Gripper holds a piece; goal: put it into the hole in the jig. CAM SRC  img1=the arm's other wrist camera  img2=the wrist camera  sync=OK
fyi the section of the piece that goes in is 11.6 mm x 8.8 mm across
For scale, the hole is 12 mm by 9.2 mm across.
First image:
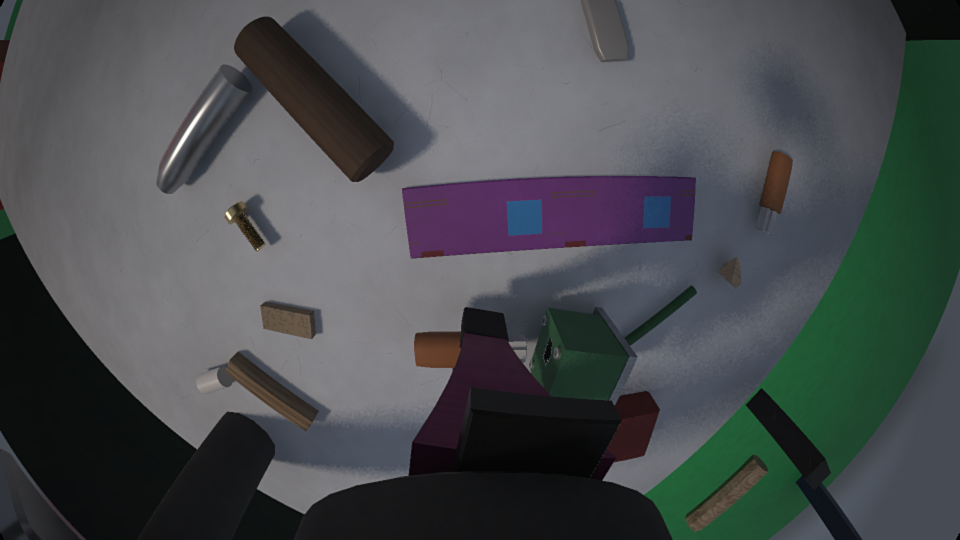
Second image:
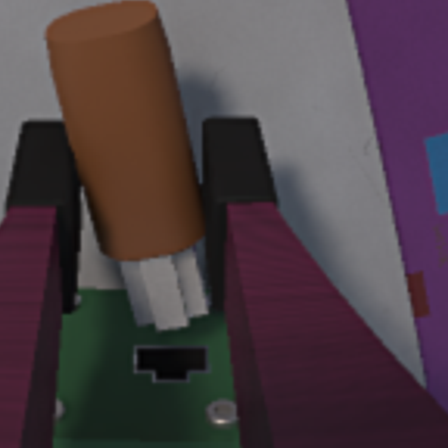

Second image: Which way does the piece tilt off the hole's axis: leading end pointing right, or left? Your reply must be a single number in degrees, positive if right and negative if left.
11
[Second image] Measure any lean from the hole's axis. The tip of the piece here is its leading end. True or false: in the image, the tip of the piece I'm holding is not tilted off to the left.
True
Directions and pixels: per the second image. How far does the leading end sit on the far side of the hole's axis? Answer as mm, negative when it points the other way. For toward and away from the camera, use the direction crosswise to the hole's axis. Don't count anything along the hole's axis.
-1
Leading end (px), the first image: (525, 348)
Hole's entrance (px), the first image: (547, 350)
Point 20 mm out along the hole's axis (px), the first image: (508, 345)
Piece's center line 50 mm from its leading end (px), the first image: (421, 349)
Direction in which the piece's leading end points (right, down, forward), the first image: [1.00, -0.01, 0.02]
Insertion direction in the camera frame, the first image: [0.98, 0.17, 0.07]
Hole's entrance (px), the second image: (171, 359)
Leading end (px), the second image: (171, 309)
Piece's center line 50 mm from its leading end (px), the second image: (104, 34)
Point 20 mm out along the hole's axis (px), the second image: (171, 264)
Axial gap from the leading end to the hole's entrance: 12 mm
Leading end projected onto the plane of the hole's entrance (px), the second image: (172, 363)
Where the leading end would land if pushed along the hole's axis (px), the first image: (548, 351)
